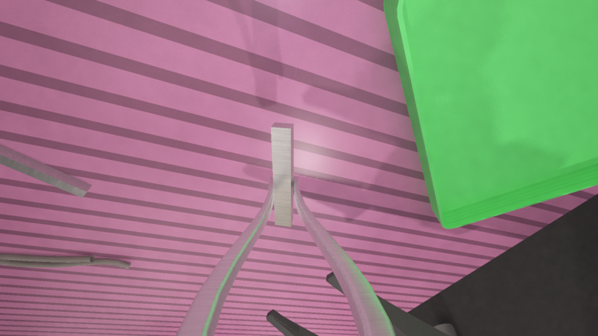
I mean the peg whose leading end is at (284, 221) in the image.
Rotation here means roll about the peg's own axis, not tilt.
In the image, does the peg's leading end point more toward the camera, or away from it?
away
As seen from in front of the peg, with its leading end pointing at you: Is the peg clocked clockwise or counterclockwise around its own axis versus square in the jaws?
counterclockwise
